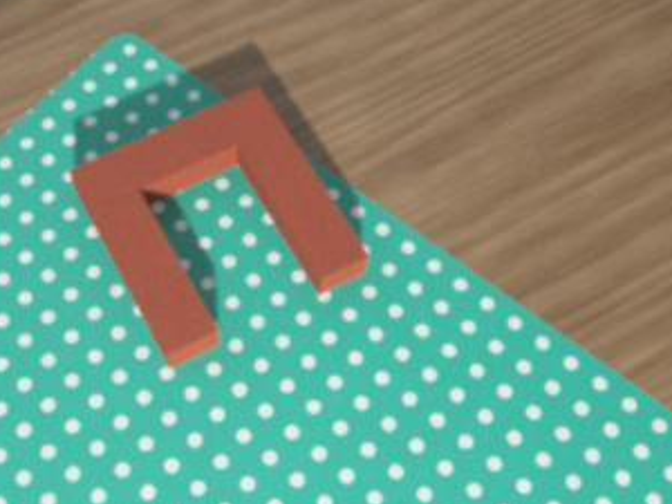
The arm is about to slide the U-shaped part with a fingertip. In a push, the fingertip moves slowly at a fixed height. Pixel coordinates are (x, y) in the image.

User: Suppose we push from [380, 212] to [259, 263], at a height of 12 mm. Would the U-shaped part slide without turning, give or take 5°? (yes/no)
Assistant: no
